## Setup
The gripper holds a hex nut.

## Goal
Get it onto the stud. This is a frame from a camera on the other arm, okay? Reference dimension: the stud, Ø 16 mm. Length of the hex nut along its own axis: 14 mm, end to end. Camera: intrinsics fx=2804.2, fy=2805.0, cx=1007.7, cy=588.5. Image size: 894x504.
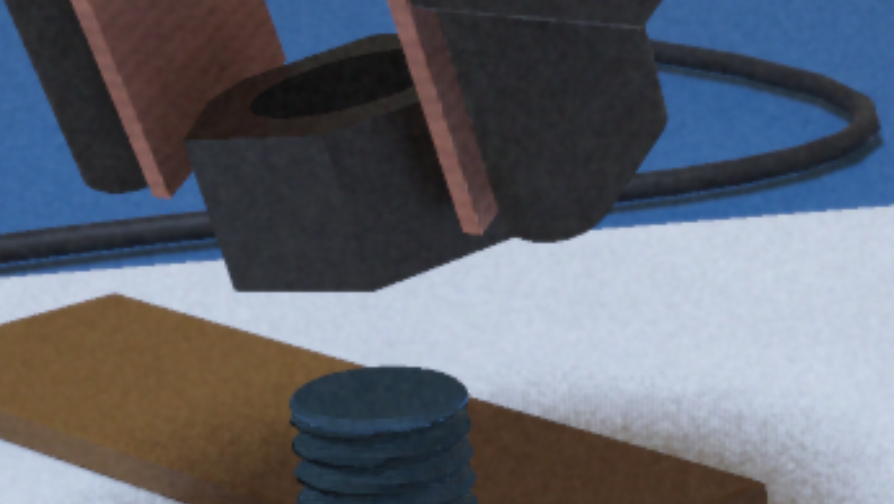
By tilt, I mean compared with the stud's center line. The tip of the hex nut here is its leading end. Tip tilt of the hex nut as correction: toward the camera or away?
As correction, the tip should be tilted 2° toward the camera.
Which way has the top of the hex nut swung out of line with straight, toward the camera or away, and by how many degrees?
Toward the camera, 2°
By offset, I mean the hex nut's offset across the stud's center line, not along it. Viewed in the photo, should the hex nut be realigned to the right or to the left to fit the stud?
Left
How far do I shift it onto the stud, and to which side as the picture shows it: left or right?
2.5 mm to the left
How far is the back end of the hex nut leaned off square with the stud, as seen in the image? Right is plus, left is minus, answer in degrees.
-12°
